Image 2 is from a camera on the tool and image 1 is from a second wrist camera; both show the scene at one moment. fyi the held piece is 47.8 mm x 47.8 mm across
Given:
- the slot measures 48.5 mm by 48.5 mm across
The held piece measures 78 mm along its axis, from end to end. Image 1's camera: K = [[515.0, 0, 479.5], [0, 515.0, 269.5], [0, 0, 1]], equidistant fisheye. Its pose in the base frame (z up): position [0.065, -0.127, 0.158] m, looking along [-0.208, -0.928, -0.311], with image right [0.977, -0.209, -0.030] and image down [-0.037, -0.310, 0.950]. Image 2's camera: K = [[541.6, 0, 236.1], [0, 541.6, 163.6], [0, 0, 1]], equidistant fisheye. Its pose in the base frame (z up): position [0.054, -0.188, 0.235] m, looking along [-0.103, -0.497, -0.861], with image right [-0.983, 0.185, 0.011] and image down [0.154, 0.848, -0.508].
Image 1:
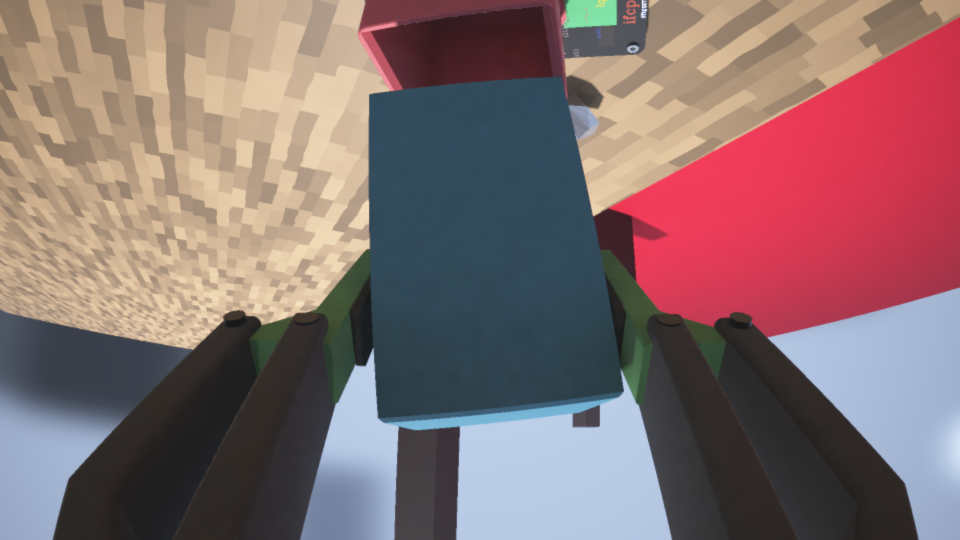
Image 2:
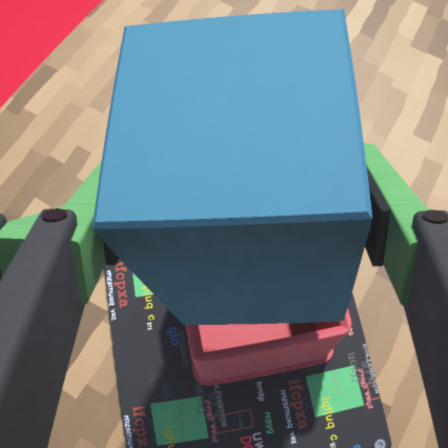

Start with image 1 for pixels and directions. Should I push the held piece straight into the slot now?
Not yet. Swing the held piece's tail end 7° left, pivoting on its leading end. Turn it 11° counterclockwise, as seen from its tail end. Then push it straight in.
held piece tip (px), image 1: (468, 134)
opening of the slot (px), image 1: (472, 76)
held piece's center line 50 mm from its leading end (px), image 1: (487, 303)
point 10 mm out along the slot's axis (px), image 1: (471, 101)
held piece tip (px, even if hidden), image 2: (262, 250)
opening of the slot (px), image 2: (258, 272)
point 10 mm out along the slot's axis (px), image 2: (259, 262)
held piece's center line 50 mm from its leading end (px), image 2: (245, 175)
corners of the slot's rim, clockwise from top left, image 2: (179, 221), (308, 200), (341, 324), (201, 351)
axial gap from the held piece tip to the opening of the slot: 22 mm
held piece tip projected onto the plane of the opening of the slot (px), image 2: (259, 272)
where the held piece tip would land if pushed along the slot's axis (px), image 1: (471, 76)

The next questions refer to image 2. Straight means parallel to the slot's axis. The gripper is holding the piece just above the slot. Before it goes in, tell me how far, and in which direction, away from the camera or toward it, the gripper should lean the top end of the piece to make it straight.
2 degrees, away from the camera

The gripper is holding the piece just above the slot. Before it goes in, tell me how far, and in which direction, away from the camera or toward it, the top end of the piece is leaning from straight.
2 degrees, toward the camera
